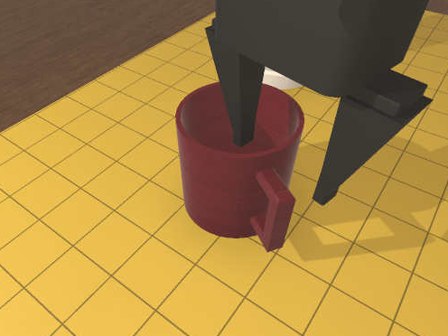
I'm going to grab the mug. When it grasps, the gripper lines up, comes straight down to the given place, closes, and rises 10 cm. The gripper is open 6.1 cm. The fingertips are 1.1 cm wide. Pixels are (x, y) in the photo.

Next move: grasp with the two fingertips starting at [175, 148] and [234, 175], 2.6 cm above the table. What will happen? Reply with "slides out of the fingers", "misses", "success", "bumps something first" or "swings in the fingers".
success
